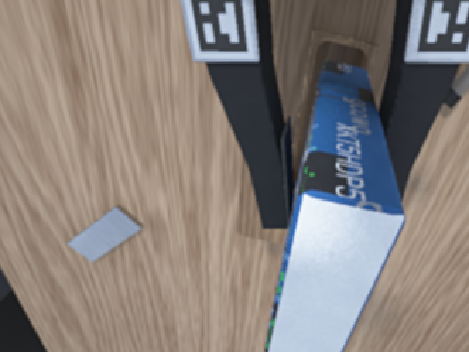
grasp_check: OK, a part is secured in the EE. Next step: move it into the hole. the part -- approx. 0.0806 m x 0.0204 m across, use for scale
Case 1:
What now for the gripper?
It's lined up and straight, so slide it straight in.
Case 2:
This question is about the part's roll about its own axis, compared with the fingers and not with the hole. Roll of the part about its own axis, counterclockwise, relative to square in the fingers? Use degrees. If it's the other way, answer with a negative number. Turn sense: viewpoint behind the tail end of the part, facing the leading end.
-13
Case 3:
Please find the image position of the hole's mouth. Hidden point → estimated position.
(324, 131)
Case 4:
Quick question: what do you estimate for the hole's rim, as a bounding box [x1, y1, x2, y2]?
[290, 43, 367, 196]
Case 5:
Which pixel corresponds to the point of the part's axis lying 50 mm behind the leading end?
(320, 209)
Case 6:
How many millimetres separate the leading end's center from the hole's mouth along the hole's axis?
30.5 mm
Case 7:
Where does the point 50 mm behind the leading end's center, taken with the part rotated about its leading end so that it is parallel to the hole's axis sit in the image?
(321, 208)
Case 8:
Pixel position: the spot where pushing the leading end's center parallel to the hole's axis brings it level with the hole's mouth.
(325, 129)
